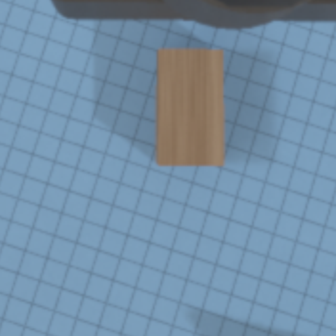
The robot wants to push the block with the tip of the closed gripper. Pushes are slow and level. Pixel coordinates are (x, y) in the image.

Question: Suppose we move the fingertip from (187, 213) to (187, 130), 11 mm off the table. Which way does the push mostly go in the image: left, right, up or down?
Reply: up

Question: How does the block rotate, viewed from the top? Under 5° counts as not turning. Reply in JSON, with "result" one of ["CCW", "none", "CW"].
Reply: {"result": "none"}
